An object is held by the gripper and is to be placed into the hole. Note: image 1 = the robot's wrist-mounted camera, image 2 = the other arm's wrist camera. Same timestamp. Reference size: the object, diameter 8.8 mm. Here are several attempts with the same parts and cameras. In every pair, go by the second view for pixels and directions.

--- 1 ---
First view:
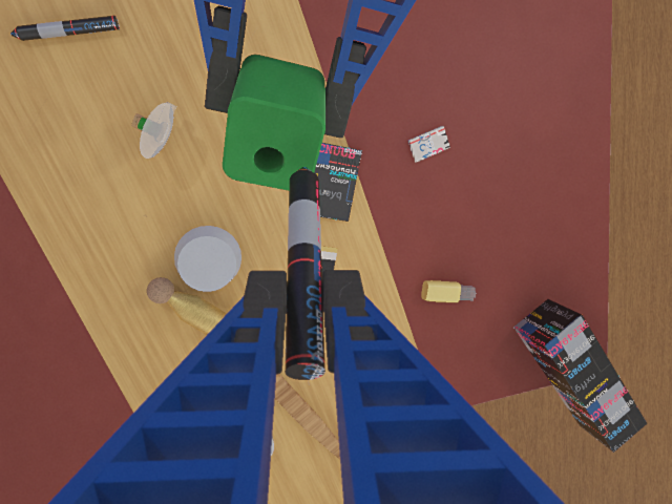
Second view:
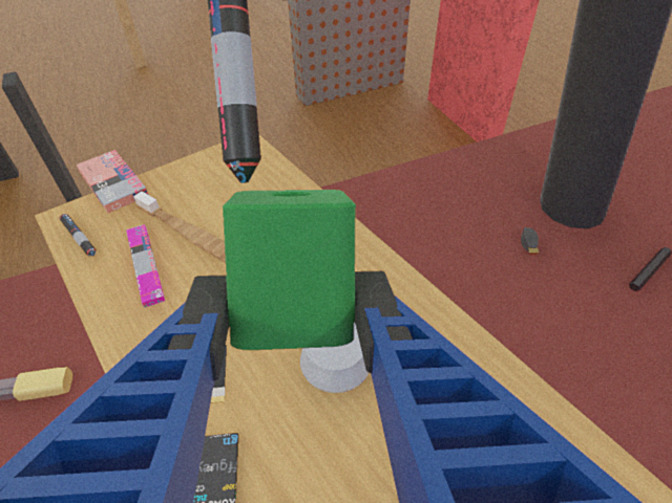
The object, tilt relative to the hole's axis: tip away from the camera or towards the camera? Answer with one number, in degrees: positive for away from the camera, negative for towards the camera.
-8
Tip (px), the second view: [244, 183]
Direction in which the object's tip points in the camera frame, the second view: [0.07, 0.99, 0.10]

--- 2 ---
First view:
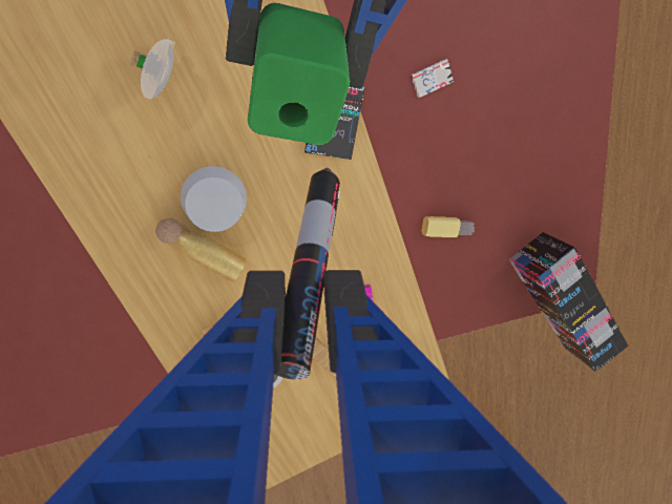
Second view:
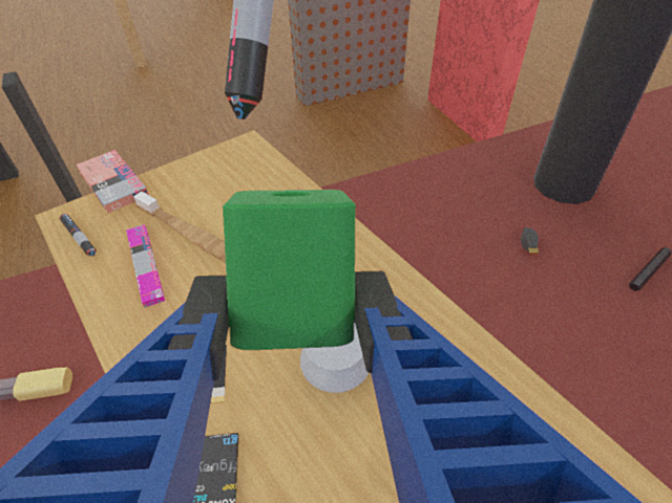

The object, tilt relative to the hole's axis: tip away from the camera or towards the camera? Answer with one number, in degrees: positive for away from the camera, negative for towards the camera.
-2
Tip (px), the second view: [240, 119]
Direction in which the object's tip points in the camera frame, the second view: [-0.15, 0.97, 0.18]
